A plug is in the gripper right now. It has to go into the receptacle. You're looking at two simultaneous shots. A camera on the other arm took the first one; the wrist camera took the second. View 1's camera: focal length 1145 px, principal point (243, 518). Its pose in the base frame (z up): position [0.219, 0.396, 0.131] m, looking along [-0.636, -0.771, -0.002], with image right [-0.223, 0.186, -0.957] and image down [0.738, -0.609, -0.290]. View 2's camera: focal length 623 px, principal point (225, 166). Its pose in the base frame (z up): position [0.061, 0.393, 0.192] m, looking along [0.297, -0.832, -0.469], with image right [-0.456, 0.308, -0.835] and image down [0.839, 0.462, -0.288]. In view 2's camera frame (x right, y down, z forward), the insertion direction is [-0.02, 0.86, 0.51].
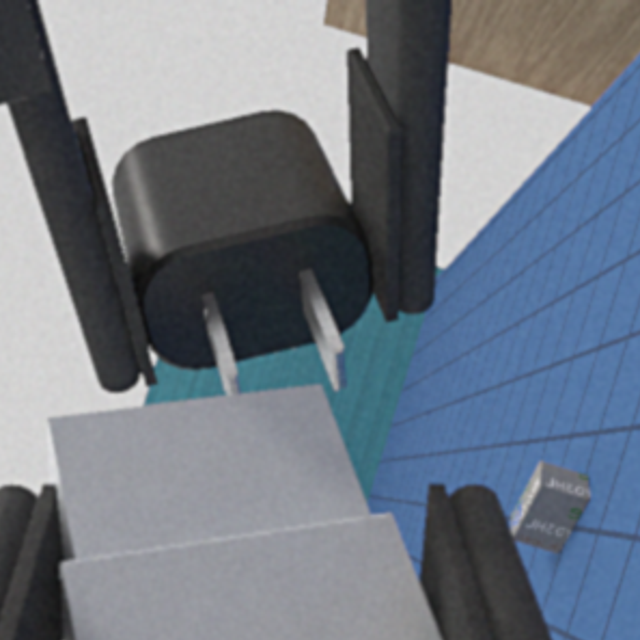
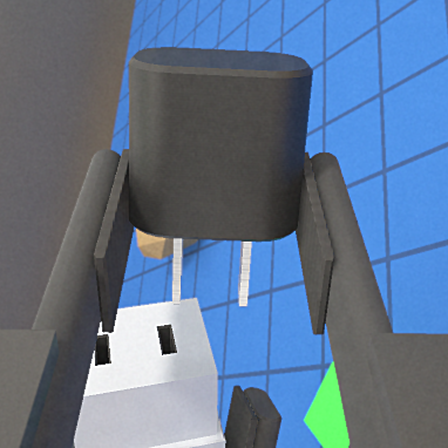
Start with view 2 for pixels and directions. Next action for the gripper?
Swing the plug's tail end 2.9 degrees left and 10.5 degrees closer to the camera, pivoting on its tip. Roll it 12.7 degrees counterclockwise, as seen from its tail end. Move the plug 15 mm left and 2 mm closer to the camera. Then push it straight in.
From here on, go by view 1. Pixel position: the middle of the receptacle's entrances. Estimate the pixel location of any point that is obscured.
(180, 463)
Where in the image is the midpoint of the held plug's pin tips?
(287, 383)
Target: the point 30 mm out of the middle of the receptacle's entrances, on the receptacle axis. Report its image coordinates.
(128, 273)
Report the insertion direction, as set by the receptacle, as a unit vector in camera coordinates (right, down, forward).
[0.25, 0.81, -0.53]
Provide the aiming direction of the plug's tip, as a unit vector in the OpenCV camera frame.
[0.19, 0.71, -0.68]
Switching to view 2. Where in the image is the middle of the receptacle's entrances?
(134, 344)
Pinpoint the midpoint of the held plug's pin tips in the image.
(209, 297)
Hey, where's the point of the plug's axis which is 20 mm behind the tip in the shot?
(214, 203)
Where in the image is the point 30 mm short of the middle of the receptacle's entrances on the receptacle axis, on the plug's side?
(125, 220)
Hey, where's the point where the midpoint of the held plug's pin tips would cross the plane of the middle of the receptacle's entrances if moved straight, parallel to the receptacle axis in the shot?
(209, 332)
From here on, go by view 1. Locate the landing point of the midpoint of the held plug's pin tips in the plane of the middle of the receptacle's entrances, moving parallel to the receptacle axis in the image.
(310, 445)
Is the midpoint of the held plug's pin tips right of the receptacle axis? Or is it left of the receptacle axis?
Right
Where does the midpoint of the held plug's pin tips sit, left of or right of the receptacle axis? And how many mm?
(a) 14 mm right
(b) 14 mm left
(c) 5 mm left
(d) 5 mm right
a
